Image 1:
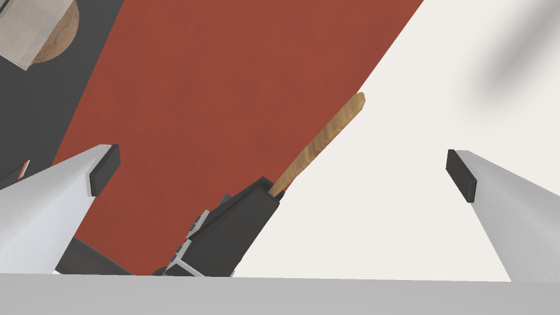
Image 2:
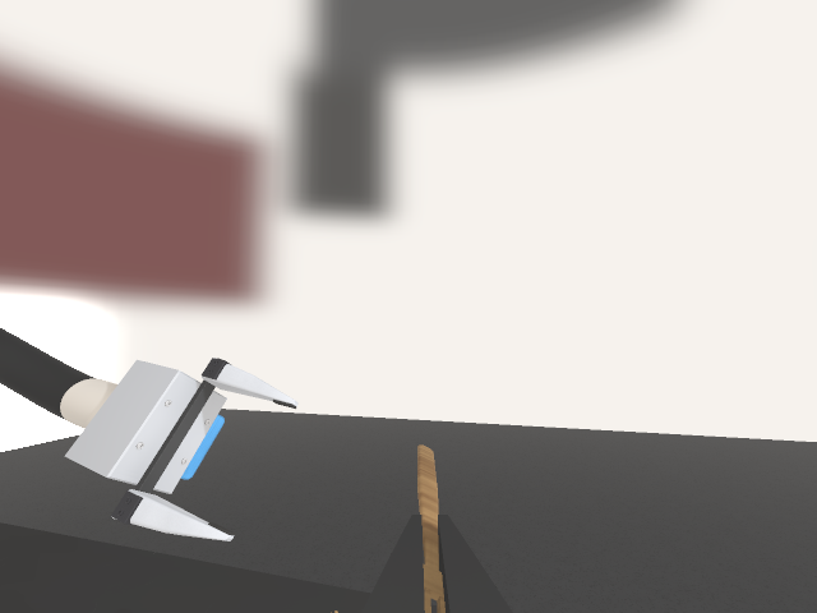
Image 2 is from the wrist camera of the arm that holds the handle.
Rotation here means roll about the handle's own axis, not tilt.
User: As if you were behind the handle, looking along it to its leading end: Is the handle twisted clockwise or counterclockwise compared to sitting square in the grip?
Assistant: Clockwise
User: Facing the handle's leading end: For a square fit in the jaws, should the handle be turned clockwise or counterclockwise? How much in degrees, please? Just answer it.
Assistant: 25.1 degrees clockwise
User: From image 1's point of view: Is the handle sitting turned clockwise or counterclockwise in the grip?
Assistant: Counterclockwise
